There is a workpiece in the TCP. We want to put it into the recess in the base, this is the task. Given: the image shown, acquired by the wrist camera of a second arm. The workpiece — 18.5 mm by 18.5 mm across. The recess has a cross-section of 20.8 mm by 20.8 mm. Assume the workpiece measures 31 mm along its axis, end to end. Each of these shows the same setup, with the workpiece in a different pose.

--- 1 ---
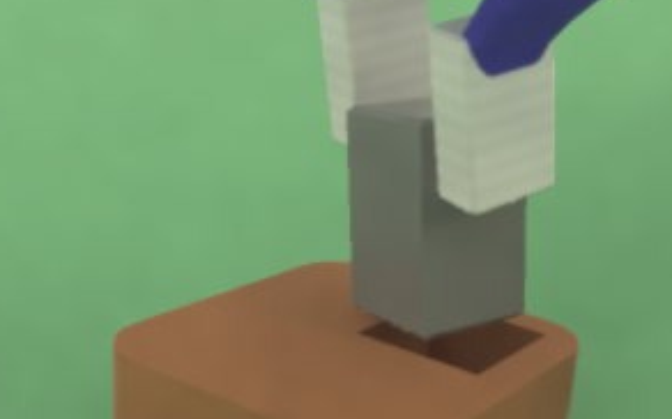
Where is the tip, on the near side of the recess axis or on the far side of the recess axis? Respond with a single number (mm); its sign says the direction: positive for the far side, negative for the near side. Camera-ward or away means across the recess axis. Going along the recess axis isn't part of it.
1.4

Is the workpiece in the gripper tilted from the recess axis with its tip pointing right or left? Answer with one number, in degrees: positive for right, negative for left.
6
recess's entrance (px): (453, 333)
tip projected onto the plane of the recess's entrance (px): (436, 328)

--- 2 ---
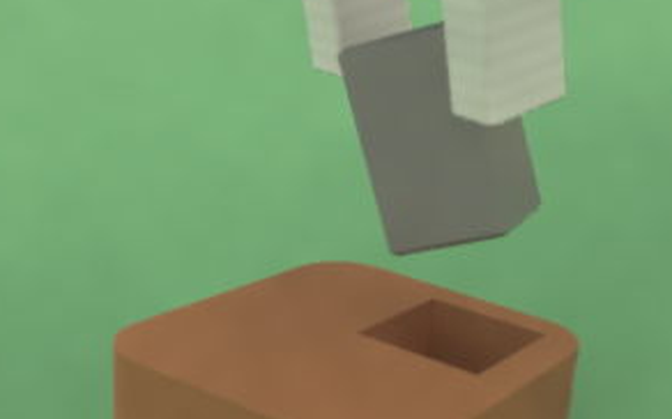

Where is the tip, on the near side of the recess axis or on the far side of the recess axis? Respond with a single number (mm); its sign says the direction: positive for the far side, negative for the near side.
6.4

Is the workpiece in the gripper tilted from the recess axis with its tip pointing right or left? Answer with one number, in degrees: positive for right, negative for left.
20
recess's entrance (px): (453, 333)
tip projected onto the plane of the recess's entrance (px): (459, 319)

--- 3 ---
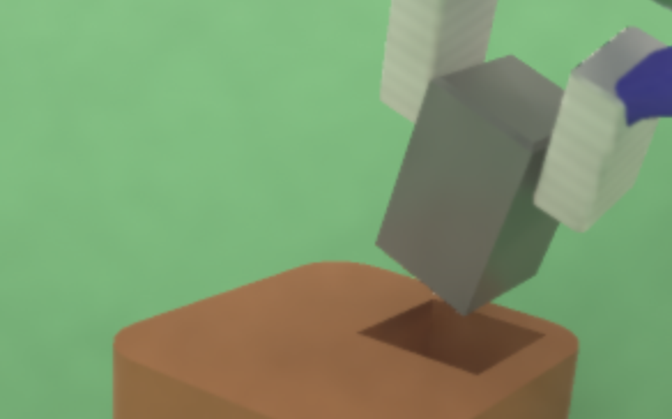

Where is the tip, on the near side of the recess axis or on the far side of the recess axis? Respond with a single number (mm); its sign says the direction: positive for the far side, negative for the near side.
9.0

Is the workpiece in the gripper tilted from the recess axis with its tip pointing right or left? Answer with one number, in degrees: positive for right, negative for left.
-12
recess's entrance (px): (453, 333)
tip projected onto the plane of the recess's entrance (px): (449, 311)

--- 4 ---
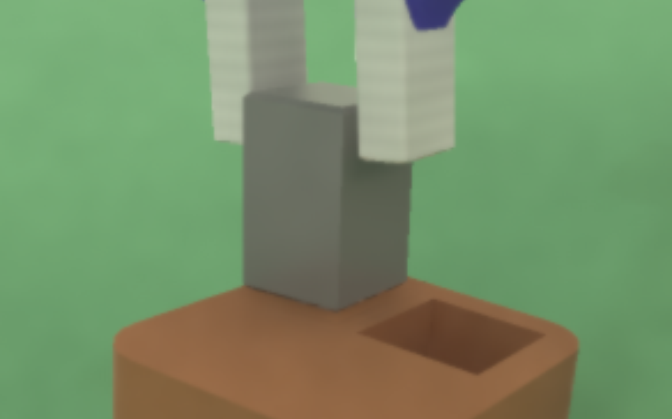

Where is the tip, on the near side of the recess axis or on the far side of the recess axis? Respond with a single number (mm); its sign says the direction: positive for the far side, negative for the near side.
13.3

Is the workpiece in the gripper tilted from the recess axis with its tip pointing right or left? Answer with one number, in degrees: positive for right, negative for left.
3
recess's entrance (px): (453, 333)
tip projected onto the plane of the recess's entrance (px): (325, 291)

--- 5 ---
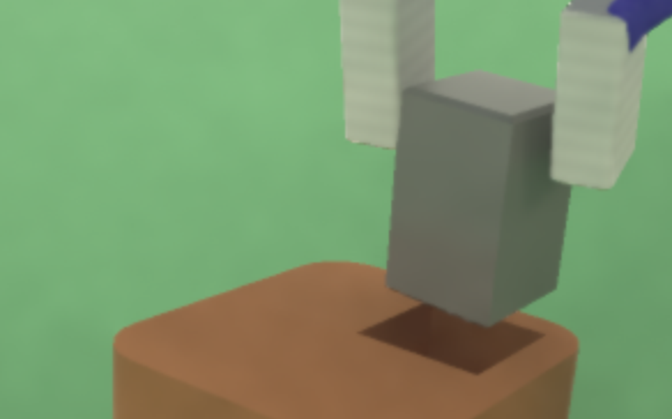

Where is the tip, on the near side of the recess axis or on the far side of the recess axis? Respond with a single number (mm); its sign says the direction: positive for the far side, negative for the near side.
2.3

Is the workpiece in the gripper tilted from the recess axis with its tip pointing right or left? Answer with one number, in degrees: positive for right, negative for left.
0
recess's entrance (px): (453, 333)
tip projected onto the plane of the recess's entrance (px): (467, 329)

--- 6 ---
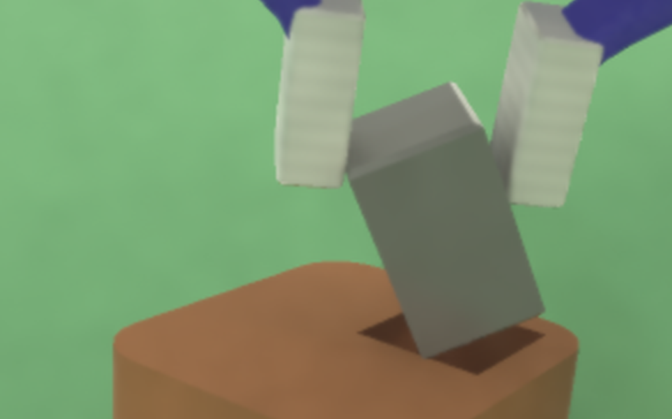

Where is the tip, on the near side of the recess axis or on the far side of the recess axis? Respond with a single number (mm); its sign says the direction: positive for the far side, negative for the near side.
-1.2

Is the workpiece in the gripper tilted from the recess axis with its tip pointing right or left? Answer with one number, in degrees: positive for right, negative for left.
23
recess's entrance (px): (453, 333)
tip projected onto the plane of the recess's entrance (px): (468, 338)

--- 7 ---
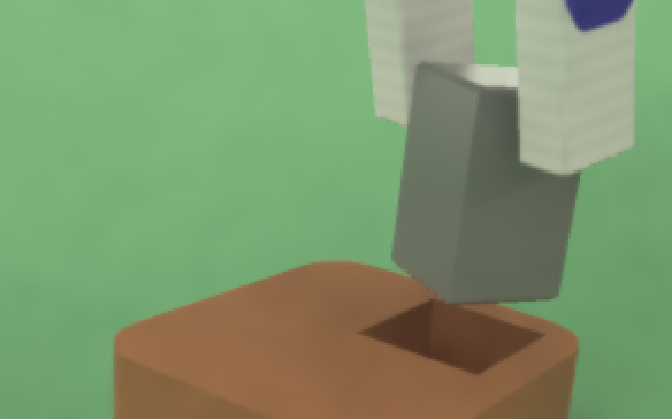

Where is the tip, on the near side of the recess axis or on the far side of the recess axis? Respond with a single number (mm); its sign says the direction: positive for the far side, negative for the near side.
1.9

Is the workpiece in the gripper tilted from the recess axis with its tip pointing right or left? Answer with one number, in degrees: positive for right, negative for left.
-2
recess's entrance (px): (453, 333)
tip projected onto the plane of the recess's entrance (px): (466, 330)

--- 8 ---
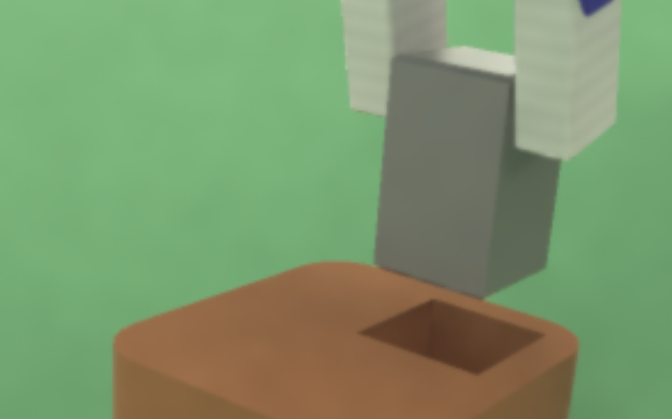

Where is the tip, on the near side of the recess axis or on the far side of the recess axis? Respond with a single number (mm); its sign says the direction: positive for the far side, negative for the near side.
0.0

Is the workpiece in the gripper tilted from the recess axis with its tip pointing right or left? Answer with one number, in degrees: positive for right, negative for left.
0
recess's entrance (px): (453, 333)
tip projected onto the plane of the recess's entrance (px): (453, 333)
